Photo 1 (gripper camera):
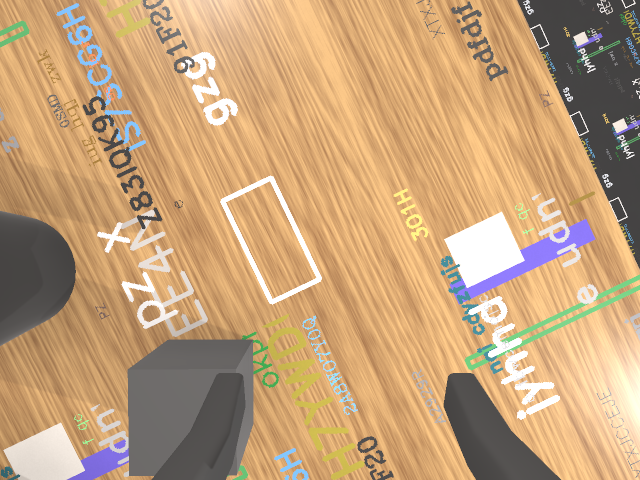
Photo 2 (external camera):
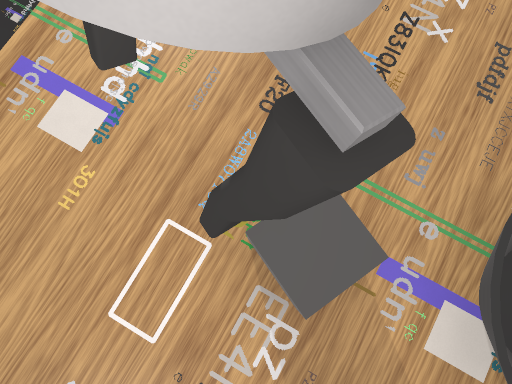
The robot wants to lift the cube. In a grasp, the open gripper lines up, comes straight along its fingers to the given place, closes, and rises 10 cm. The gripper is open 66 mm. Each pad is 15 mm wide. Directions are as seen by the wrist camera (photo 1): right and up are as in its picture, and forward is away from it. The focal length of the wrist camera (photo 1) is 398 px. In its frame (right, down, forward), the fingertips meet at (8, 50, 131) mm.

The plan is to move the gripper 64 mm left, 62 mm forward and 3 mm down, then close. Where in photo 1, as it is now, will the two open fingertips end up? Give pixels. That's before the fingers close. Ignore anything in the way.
(135, 350) and (272, 350)

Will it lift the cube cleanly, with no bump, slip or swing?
Yes.

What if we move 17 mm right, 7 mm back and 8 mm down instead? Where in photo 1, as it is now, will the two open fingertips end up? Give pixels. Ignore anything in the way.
(293, 425) and (506, 425)

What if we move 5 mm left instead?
(229, 391) and (430, 391)

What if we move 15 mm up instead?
(244, 347) and (445, 347)

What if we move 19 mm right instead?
(303, 391) and (503, 391)

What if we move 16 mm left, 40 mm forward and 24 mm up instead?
(225, 299) and (379, 299)

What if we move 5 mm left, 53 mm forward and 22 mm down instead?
(255, 395) and (398, 395)

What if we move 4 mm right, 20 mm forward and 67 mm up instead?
(266, 193) and (439, 194)
